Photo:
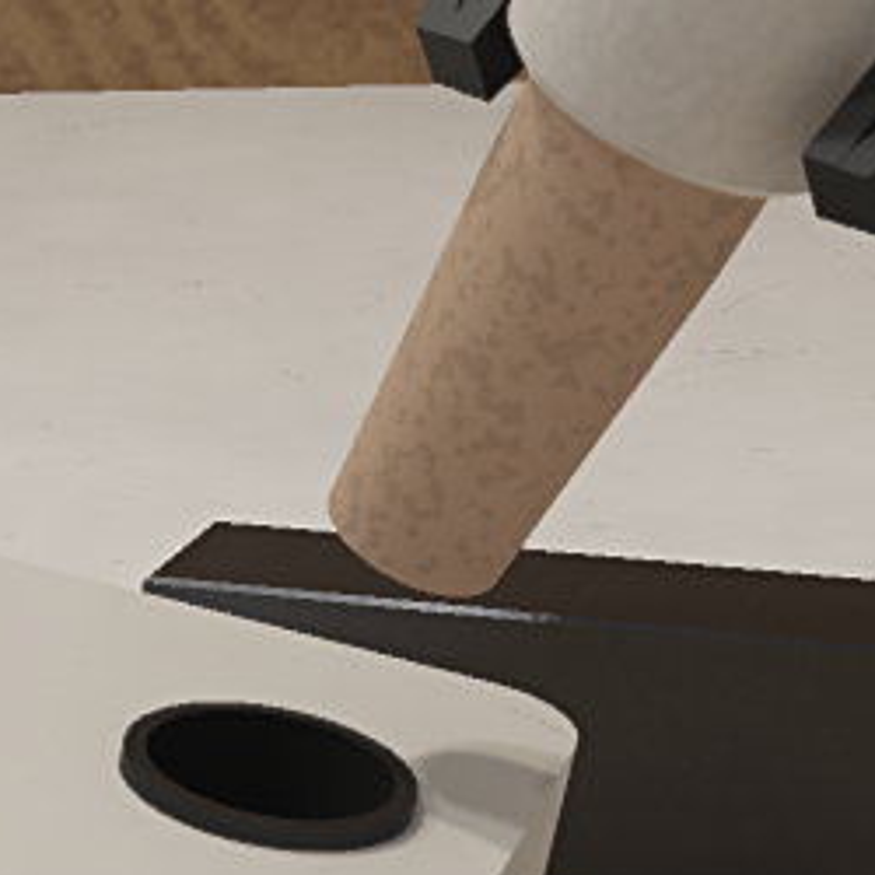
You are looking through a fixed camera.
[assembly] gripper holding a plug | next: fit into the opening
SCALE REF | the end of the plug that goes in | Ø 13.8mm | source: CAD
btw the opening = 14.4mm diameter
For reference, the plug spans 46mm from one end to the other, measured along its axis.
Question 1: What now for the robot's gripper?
Swing the plug's rear end 16 degrees left and 10 degrees away from the camera, pivoting on its tip. Shift the plug 5 mm left and 8 mm toward the camera. Then slide it straight in.

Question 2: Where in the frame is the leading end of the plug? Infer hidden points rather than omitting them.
(413, 536)

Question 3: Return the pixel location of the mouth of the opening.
(270, 763)

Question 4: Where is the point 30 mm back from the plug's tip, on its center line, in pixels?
(674, 92)

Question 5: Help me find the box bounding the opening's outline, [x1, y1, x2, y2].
[145, 710, 395, 820]

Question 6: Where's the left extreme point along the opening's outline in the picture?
(145, 739)

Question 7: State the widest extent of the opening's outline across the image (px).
255 px

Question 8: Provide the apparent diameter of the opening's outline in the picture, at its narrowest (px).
101 px

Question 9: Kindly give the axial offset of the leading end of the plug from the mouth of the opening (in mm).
12 mm

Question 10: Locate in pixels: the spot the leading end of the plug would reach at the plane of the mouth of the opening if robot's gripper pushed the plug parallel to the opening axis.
(370, 729)
